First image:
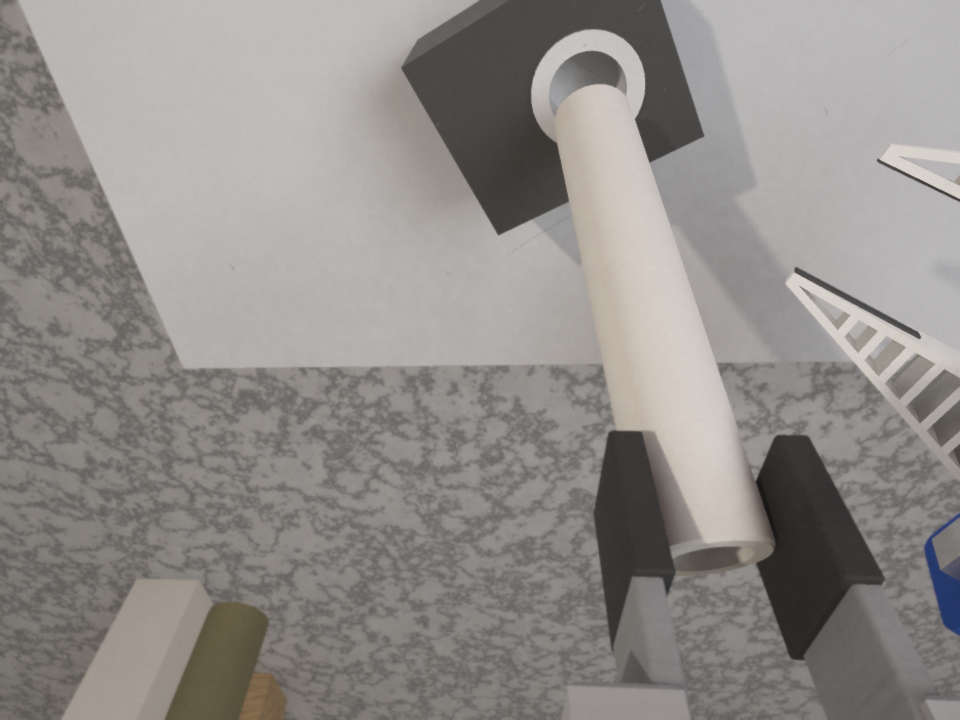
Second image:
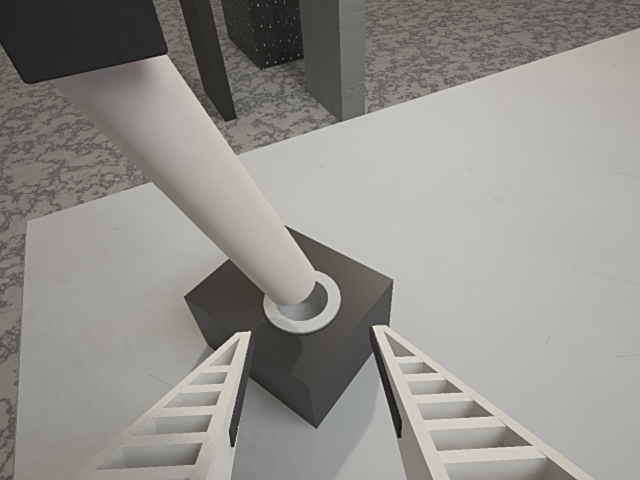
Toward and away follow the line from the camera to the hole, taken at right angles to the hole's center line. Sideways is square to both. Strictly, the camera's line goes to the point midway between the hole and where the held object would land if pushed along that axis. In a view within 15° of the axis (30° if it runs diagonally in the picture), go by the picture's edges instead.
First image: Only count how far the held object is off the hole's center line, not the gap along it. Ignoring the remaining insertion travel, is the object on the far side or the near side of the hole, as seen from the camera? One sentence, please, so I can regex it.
It is on the far side.
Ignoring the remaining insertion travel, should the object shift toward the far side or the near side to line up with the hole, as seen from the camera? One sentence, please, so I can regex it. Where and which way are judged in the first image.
It should shift toward the near side.
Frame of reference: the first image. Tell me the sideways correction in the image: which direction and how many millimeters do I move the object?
Right, 1.4 mm
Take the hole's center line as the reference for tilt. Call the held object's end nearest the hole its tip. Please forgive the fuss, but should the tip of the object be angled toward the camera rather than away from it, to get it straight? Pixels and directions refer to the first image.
No
